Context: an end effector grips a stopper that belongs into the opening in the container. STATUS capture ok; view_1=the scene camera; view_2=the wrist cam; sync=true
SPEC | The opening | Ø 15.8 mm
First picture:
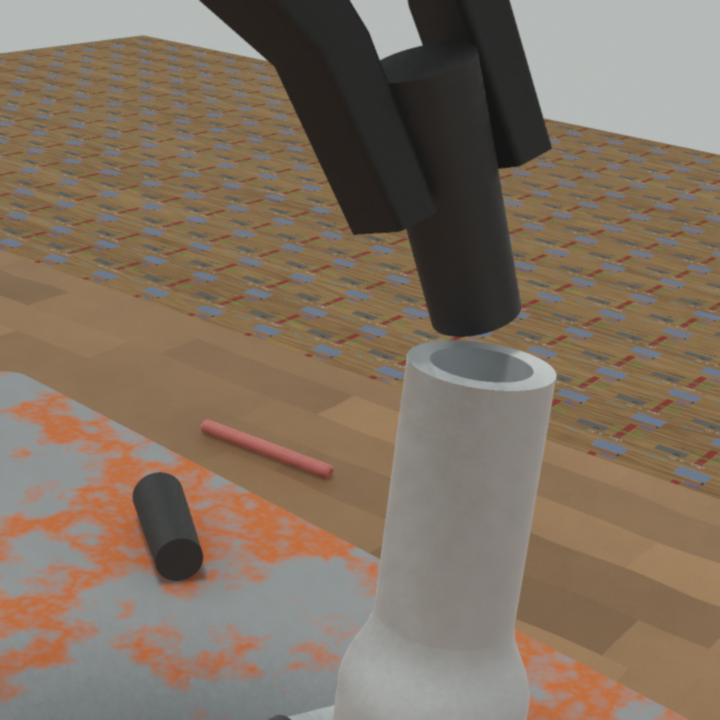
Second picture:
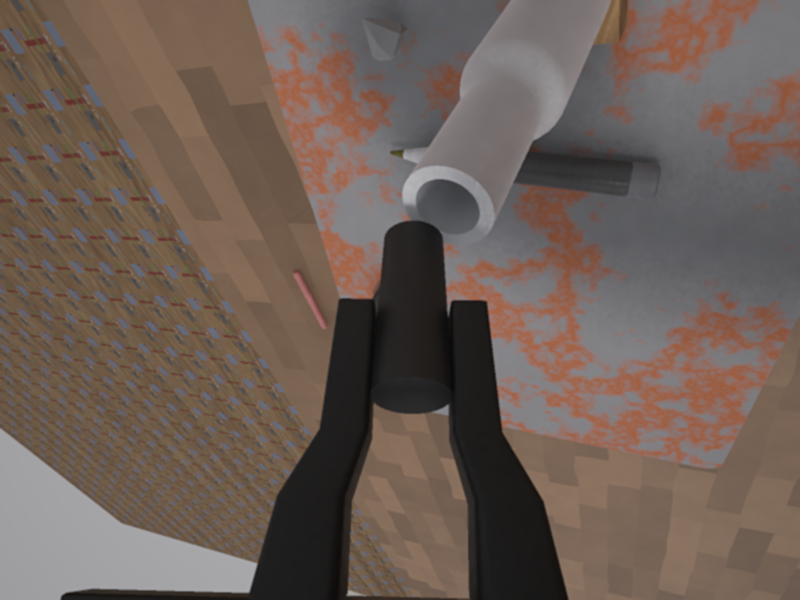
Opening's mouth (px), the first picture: (481, 364)
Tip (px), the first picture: (476, 314)
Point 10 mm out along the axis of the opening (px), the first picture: (491, 300)
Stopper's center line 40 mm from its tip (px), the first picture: (422, 70)
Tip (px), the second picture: (413, 241)
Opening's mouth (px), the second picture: (447, 207)
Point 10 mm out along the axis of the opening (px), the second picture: (431, 234)
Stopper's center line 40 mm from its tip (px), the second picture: (411, 390)
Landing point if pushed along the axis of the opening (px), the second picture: (420, 229)
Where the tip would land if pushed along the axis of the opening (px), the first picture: (472, 341)
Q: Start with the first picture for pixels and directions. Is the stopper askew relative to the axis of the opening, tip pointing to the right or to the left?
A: Right
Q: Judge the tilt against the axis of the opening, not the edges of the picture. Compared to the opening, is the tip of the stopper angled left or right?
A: Right.
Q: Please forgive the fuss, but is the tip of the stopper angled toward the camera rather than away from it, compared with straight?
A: No
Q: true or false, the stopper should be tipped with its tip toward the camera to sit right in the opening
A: true
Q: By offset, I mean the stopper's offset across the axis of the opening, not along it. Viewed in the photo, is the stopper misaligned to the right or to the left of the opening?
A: Left
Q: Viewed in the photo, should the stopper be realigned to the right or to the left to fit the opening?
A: Right
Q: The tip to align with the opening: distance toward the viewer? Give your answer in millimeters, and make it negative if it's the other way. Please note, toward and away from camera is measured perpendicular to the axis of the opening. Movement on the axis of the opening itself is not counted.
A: 11
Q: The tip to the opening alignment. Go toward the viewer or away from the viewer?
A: Toward
